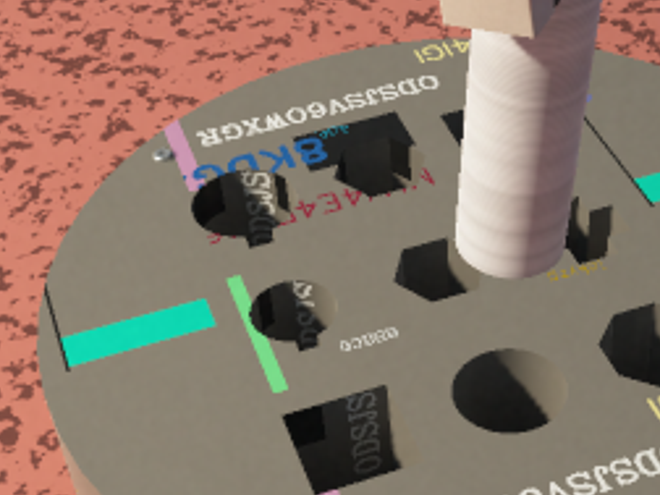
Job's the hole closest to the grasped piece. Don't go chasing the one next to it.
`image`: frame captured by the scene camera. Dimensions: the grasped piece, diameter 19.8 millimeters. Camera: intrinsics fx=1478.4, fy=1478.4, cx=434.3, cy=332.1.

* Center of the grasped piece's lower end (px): [508, 248]
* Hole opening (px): [509, 389]
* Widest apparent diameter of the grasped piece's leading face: 87 px
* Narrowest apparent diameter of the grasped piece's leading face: 59 px
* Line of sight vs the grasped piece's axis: 47°
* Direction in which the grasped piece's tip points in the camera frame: [-0.05, 0.69, 0.72]
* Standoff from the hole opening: 40.1 mm
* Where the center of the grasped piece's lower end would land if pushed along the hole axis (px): [509, 399]
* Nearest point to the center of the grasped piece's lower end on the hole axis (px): [509, 239]
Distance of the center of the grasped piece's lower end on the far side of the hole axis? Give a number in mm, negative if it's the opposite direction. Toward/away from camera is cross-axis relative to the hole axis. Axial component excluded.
-2.6
